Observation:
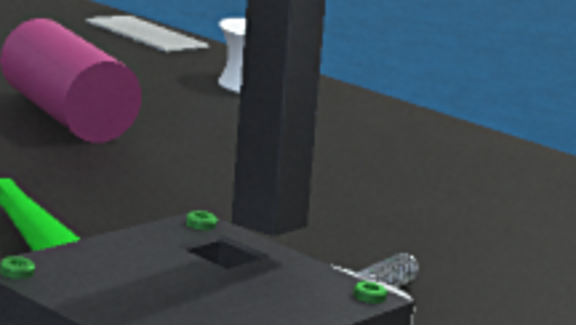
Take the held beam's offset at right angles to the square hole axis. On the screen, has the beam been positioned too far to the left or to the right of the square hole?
It has been positioned too far to the right.
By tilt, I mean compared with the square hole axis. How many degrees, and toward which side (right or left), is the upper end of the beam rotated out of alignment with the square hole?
4° to the left
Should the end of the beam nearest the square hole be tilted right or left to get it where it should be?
left
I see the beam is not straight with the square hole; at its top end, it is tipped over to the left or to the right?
It is tipped to the left.
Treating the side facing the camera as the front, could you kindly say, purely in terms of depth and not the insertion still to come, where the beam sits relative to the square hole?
Behind it
